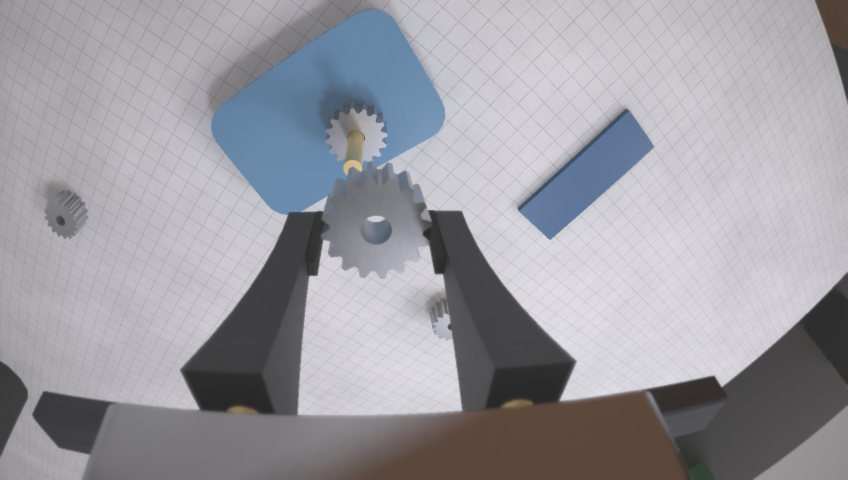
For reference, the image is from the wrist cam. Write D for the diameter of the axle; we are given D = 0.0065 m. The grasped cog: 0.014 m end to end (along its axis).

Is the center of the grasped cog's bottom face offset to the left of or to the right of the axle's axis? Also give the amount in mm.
7.5 mm right
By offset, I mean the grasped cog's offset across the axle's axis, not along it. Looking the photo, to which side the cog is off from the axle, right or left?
Right
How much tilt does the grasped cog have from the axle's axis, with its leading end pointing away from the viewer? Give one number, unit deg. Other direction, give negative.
9
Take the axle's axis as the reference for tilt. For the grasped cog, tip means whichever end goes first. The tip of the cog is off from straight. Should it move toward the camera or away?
toward
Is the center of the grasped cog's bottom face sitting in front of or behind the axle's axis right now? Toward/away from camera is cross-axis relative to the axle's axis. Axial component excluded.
In front
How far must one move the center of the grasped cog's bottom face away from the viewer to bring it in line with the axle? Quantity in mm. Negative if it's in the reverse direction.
8.3
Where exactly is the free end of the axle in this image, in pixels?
[352, 168]
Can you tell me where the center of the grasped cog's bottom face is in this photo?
[375, 209]
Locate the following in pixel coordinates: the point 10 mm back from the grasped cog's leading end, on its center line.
[376, 224]
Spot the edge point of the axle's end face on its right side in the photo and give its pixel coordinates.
[361, 169]
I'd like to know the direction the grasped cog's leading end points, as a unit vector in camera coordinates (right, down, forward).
[-0.11, -0.42, 0.90]
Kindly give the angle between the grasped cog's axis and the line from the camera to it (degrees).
21
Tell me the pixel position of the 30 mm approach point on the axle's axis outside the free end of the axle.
[348, 211]
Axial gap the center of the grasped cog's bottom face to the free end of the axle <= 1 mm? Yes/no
No
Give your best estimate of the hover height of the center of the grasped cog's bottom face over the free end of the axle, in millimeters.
42.3
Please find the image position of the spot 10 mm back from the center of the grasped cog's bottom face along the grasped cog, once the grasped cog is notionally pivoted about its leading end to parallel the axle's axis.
[376, 230]
